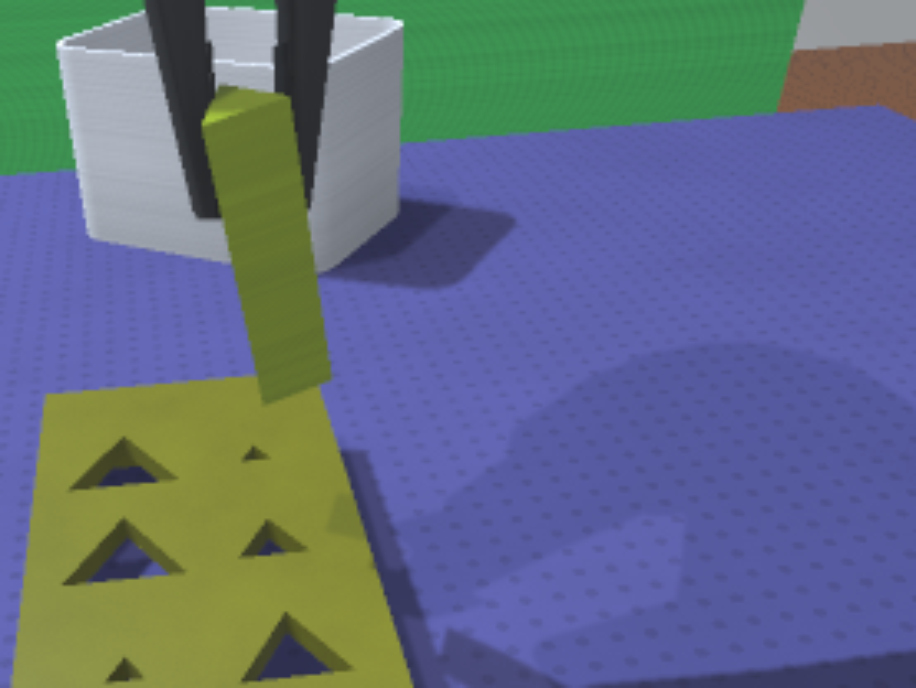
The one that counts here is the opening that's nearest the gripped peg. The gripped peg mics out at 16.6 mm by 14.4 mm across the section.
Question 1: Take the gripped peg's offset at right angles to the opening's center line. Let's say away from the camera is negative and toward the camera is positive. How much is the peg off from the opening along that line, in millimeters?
-9 mm

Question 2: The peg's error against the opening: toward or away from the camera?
Away

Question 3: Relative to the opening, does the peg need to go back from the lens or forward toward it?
Forward toward the lens, 9 mm.

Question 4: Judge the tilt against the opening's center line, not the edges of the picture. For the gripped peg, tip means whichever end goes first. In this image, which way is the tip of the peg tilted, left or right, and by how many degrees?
Right, 7 degrees

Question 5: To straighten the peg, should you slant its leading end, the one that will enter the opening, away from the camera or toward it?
toward

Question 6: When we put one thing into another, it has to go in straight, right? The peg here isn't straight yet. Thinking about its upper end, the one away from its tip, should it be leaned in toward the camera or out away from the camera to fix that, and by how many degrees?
Out away from the camera, 9 degrees.

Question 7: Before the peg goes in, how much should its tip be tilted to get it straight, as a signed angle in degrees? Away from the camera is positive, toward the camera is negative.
-9°

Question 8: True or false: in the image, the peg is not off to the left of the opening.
True

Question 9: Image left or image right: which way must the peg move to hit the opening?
Image left

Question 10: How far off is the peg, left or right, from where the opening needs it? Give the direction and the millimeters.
6 mm right

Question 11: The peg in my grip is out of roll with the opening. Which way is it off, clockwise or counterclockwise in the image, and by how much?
Counterclockwise, by 14°.

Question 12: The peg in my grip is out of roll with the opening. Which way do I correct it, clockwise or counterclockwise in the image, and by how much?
Clockwise, by 14°.

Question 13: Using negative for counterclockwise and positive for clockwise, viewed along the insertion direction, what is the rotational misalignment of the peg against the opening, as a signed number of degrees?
-14°
